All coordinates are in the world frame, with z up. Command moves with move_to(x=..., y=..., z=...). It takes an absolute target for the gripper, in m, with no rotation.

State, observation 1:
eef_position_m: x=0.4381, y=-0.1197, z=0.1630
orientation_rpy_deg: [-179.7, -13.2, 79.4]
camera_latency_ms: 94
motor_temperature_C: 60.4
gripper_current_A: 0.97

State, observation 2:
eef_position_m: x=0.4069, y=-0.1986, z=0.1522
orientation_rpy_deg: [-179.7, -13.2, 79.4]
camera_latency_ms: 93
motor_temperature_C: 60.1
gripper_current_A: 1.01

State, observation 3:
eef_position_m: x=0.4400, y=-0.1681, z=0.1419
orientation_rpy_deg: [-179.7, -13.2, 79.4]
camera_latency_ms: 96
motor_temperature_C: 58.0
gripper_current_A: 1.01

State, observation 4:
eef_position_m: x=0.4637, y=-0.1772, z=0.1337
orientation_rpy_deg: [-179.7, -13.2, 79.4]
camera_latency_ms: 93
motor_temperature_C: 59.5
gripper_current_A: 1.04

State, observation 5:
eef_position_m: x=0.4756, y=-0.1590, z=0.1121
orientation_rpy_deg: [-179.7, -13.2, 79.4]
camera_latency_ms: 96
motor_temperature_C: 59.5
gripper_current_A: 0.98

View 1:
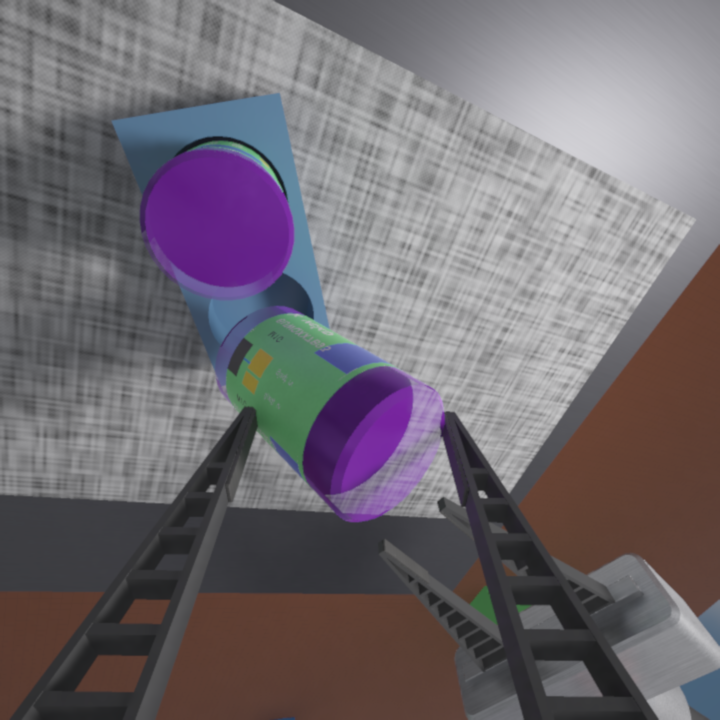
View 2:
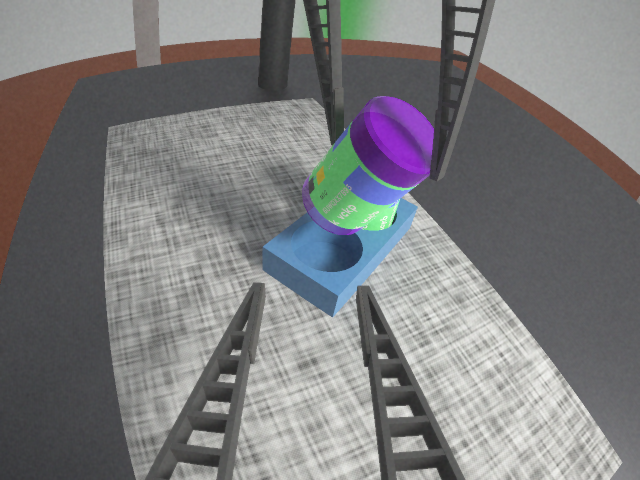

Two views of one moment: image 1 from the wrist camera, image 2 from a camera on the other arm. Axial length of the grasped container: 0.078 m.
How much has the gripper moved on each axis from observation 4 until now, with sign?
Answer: x=0.0119, y=0.0182, z=-0.0216

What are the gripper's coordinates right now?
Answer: x=0.4756, y=-0.1590, z=0.1121
